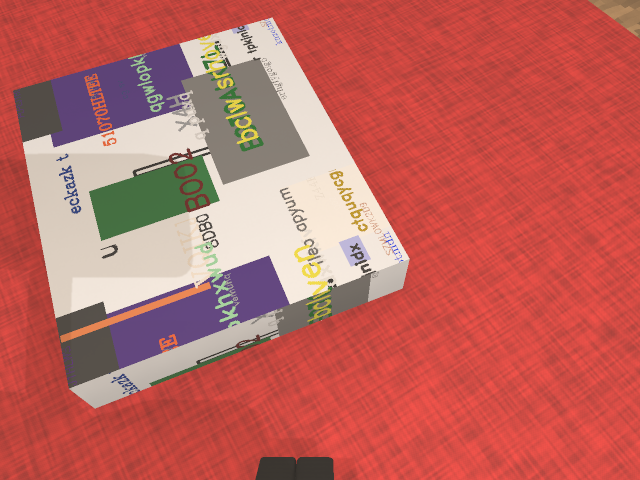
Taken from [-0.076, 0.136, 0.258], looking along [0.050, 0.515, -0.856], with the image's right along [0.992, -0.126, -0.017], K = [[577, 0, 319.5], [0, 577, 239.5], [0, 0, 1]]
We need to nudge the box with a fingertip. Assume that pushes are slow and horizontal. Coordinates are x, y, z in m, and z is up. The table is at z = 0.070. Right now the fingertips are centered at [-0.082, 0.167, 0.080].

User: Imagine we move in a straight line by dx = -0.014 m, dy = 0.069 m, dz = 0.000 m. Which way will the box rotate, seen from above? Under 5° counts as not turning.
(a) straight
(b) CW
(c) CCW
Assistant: a

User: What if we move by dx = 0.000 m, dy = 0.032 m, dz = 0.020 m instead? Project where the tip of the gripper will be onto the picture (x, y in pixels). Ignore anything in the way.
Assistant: [281, 339]
